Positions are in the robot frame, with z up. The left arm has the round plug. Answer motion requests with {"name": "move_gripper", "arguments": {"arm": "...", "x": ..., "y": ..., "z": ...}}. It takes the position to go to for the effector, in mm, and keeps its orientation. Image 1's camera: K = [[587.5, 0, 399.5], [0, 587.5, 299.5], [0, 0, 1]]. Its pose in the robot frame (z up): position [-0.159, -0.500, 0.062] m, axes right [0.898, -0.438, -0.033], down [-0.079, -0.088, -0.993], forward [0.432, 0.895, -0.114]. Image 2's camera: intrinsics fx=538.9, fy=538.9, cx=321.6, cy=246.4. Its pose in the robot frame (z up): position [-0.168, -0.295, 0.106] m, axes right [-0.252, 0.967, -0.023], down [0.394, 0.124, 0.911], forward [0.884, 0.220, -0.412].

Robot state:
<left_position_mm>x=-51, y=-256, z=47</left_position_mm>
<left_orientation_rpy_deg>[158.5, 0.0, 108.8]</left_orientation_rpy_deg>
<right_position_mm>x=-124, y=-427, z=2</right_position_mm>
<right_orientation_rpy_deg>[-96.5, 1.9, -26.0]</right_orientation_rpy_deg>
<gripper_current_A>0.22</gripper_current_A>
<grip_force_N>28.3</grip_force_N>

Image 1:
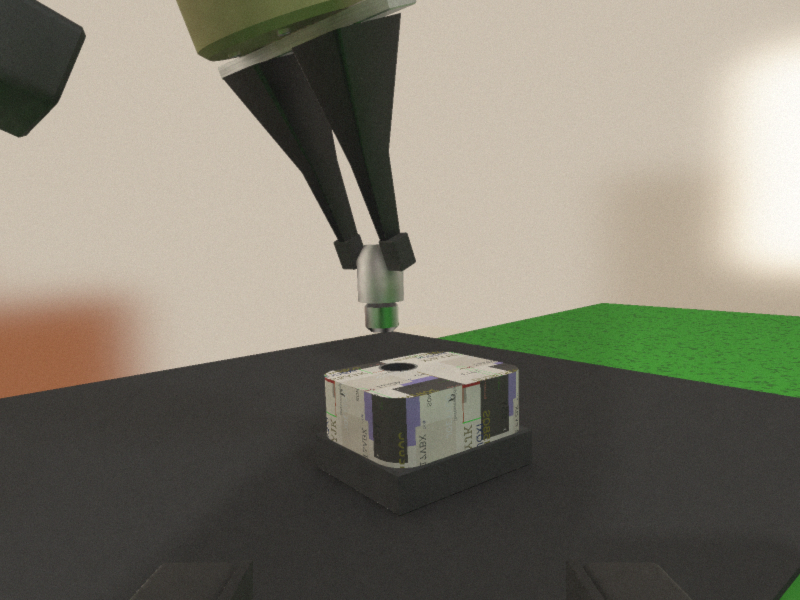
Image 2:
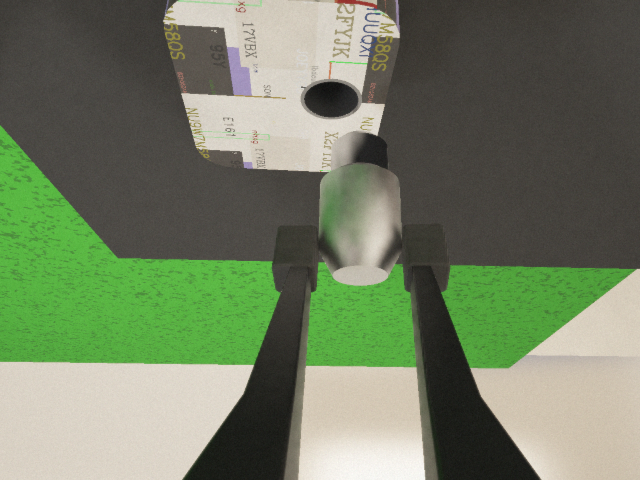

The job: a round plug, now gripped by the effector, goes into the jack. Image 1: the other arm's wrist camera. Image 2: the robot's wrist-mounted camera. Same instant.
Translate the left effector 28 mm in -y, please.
{"name": "move_gripper", "arguments": {"arm": "left", "x": -51, "y": -284, "z": 47}}
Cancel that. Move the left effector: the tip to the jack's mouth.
{"name": "move_gripper", "arguments": {"arm": "left", "x": -47, "y": -263, "z": 31}}
